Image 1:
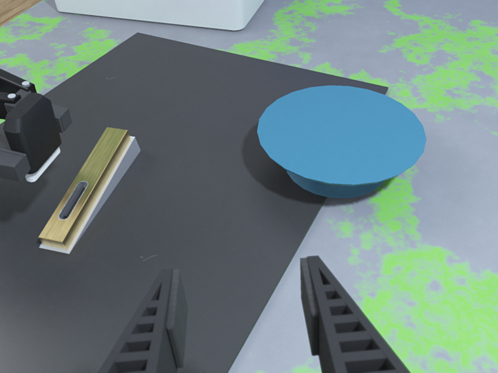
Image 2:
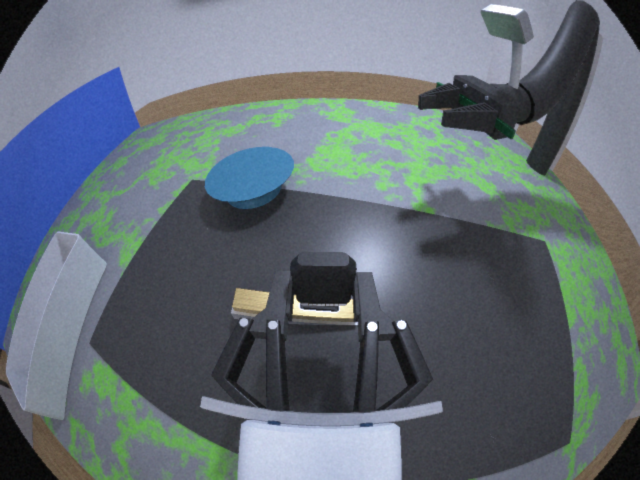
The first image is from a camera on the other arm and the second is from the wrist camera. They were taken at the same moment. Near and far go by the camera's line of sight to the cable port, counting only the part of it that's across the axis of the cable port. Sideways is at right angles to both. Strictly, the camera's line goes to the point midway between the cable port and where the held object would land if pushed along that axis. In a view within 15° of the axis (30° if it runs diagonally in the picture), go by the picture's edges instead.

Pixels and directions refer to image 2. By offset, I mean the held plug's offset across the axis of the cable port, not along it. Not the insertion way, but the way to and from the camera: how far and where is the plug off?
8.1 mm too close to the camera
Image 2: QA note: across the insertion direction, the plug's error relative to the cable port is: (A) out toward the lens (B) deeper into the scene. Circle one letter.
A
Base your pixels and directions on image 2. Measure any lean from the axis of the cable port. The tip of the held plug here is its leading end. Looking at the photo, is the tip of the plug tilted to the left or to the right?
To the right.
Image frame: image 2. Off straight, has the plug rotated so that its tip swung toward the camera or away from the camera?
Toward the camera
